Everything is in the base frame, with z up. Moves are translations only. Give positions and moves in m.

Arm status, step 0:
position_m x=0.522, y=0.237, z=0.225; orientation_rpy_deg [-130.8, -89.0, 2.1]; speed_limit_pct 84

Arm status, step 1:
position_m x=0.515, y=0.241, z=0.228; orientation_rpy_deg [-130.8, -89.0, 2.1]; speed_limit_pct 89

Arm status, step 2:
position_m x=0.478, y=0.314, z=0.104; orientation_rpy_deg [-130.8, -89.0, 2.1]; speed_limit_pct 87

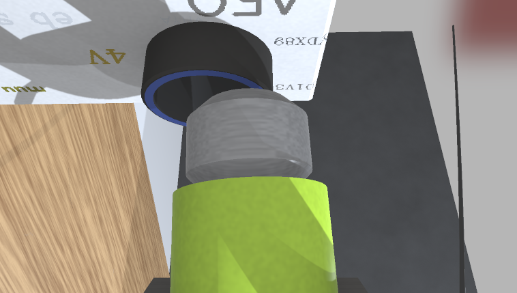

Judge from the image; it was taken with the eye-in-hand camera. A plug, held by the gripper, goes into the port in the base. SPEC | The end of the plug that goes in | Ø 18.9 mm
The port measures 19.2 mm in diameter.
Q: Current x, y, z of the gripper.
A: x=0.478, y=0.314, z=0.104
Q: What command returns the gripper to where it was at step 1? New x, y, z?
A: x=0.515, y=0.241, z=0.228
